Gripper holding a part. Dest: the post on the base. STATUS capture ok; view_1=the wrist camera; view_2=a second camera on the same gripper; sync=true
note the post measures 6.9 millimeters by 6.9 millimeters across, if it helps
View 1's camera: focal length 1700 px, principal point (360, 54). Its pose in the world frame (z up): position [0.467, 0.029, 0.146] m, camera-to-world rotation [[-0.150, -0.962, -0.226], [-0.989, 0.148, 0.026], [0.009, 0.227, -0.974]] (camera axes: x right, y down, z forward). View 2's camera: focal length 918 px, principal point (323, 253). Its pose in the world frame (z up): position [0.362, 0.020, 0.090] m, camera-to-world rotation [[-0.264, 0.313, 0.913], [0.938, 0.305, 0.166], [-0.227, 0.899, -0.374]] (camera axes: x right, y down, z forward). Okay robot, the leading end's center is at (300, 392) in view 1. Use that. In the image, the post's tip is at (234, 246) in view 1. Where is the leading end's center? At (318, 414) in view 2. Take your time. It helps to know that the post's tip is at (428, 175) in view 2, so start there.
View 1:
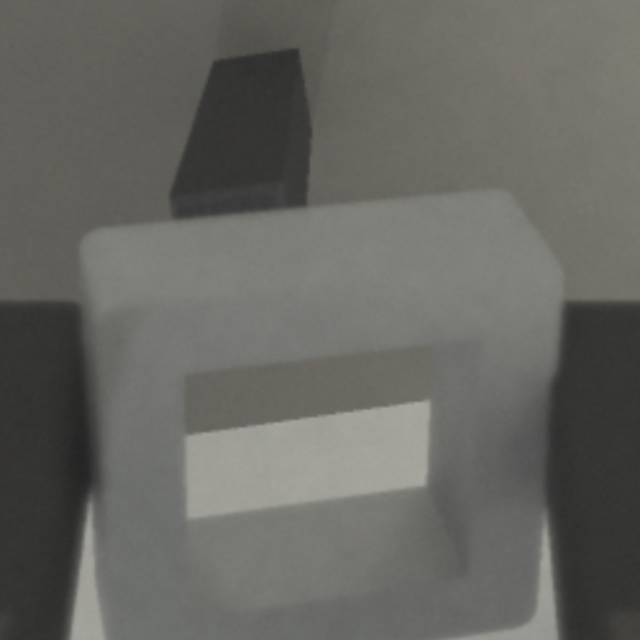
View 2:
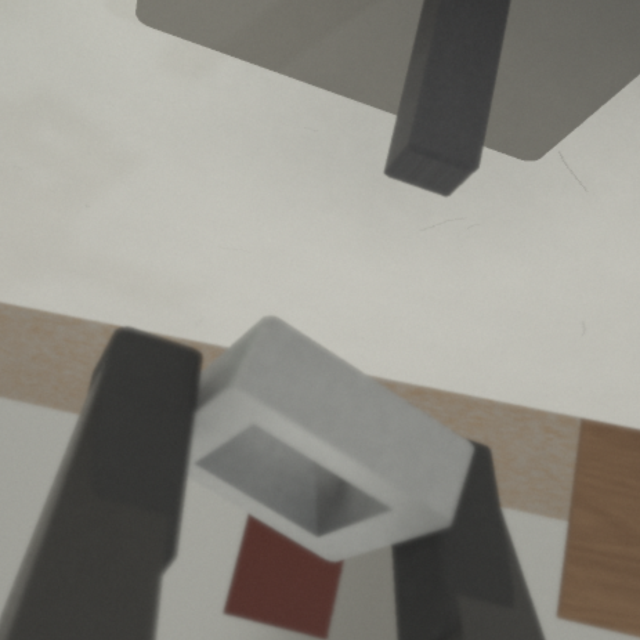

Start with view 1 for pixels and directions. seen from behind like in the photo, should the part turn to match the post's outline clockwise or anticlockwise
anticlockwise

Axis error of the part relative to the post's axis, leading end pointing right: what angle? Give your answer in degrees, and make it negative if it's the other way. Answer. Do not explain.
-15

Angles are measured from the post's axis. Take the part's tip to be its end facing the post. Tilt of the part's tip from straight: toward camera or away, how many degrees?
Toward, 9°

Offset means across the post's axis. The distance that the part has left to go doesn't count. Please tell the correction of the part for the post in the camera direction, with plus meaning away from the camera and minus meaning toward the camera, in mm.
+2 mm
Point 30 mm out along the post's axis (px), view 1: (189, 484)
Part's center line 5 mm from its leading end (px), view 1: (325, 457)
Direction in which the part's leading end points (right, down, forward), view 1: [-0.25, -0.39, 0.89]
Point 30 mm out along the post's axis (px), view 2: (360, 500)
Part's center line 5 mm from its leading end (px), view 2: (296, 467)
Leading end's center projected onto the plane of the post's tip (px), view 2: (378, 162)
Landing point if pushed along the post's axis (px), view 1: (310, 221)
